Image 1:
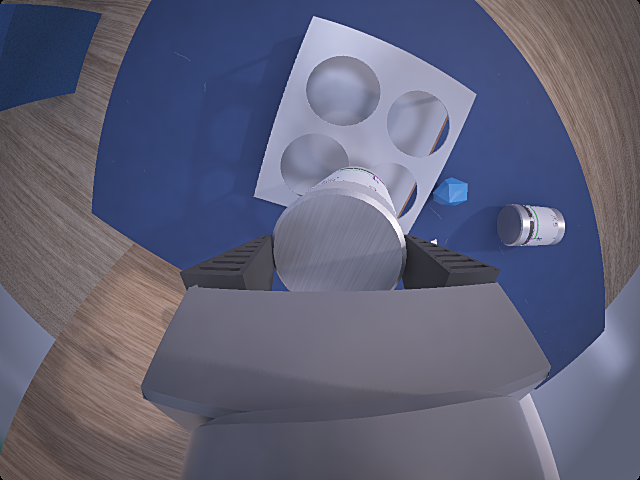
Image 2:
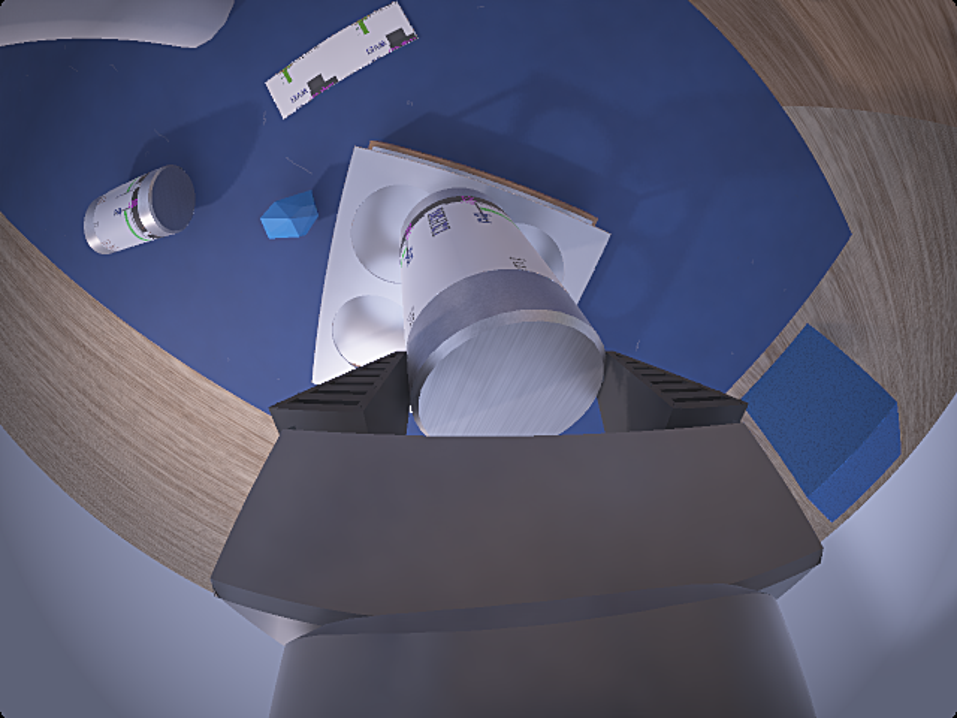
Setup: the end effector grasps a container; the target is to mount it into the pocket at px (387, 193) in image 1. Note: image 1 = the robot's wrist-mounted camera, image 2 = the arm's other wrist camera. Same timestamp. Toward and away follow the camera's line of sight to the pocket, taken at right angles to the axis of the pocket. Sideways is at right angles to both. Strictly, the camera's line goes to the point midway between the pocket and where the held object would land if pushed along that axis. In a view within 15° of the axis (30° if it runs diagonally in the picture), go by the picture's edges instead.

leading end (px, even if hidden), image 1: (354, 200)
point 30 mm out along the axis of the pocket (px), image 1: (396, 207)
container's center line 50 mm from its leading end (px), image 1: (349, 217)
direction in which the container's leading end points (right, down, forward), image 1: [0.20, -0.36, 0.91]
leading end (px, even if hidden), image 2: (455, 240)
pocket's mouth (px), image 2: (400, 235)
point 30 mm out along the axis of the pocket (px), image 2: (388, 249)
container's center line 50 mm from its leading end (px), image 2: (473, 287)
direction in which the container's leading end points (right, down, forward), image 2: [-0.20, -0.65, 0.73]
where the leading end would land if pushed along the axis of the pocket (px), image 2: (457, 233)
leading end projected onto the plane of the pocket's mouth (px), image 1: (352, 193)
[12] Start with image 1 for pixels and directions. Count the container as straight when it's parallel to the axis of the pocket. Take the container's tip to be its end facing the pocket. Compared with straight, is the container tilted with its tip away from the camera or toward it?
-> It's tilted with its tip away from the camera.
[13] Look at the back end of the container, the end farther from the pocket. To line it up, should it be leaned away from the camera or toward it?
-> Away
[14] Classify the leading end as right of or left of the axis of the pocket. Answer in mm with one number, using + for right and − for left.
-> -28.7
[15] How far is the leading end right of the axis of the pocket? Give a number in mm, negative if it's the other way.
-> -28.7
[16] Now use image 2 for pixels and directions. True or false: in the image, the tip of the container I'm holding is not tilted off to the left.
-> False
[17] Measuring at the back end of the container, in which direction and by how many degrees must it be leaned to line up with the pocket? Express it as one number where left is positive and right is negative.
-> +11°
